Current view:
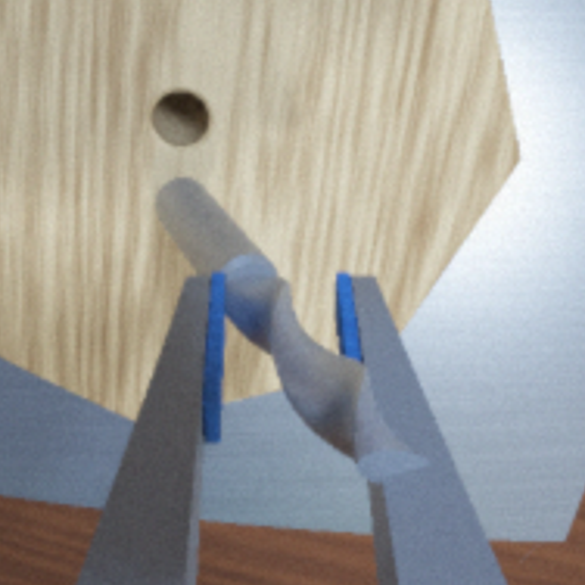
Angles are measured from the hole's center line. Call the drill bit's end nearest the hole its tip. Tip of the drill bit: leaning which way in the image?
Left
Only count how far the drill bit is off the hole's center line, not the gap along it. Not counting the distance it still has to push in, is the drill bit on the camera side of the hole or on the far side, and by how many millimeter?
On the far side, 11 mm.
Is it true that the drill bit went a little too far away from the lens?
Yes
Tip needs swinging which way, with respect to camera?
Toward the camera.
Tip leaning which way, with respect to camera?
Away from the camera.
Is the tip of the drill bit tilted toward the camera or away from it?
away
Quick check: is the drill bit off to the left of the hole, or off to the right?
It's off to the right.
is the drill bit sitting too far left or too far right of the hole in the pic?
too far right
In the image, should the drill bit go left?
Yes
